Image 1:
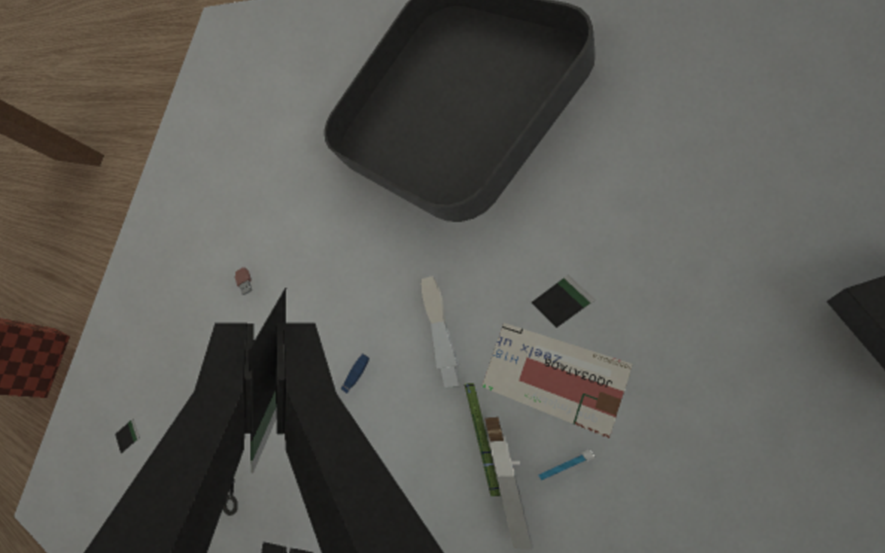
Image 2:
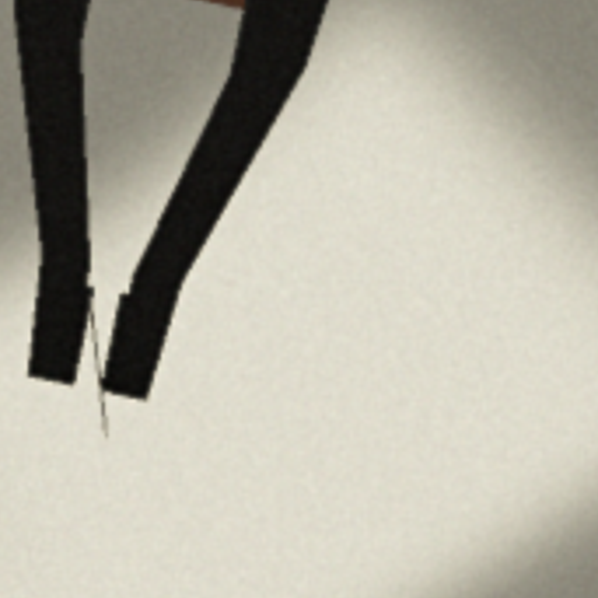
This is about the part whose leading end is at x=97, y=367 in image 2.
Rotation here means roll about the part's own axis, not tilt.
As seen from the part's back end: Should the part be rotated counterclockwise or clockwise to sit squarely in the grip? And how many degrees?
Counterclockwise, 19°
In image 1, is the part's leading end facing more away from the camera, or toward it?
Away
